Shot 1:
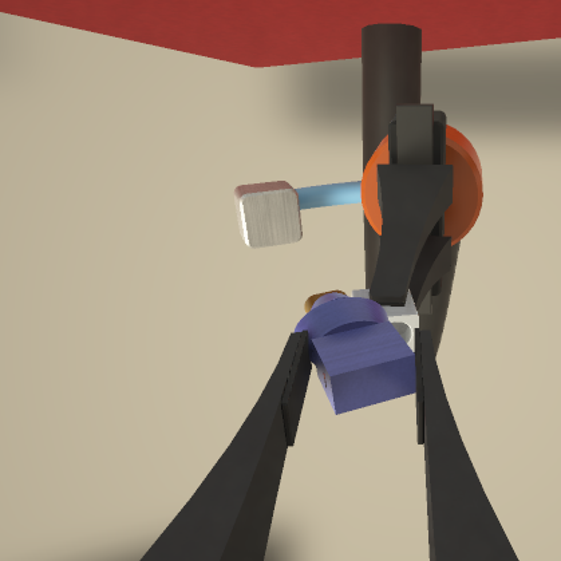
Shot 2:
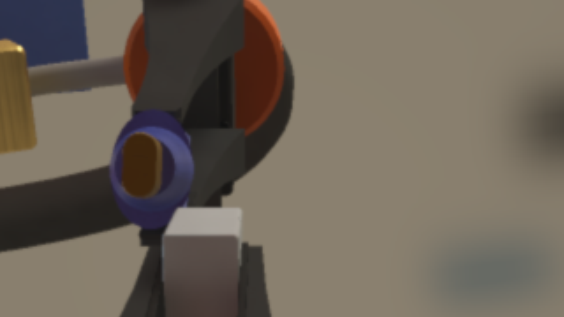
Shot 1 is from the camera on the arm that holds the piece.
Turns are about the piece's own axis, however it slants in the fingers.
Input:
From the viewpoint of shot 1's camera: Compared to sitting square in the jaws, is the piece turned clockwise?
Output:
No

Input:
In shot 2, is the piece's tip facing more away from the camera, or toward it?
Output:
Toward

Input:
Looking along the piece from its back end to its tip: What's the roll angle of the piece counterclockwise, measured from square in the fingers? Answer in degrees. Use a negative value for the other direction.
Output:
3

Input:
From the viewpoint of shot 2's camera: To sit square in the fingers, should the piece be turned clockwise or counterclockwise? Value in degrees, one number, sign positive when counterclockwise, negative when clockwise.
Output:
3
